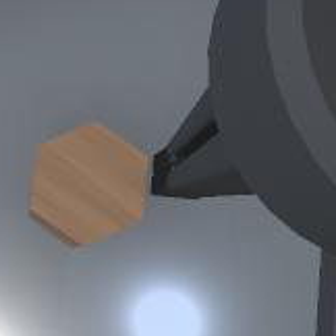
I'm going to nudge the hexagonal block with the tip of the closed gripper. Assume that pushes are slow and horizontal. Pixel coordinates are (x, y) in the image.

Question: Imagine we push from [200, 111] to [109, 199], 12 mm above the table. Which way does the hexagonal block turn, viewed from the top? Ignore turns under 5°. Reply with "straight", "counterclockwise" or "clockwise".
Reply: clockwise
